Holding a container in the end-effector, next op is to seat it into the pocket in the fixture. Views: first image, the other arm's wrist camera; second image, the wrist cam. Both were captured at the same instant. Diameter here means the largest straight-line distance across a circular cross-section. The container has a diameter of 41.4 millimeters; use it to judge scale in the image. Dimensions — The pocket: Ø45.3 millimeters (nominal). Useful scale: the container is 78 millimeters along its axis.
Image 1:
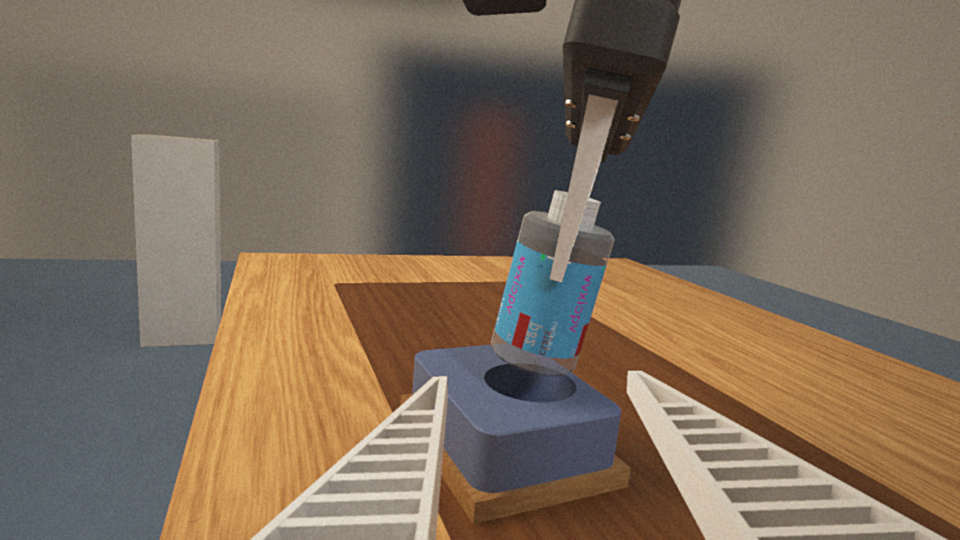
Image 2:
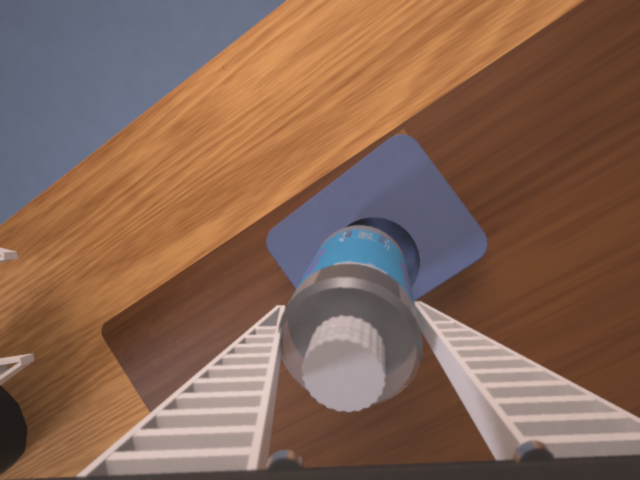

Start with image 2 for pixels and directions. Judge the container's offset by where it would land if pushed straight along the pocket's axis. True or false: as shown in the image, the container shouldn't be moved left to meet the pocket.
True
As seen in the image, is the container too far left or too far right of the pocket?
Too far left
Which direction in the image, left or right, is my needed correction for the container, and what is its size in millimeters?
Right, 6 mm
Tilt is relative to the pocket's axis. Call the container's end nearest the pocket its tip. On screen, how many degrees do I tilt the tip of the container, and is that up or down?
9°, down
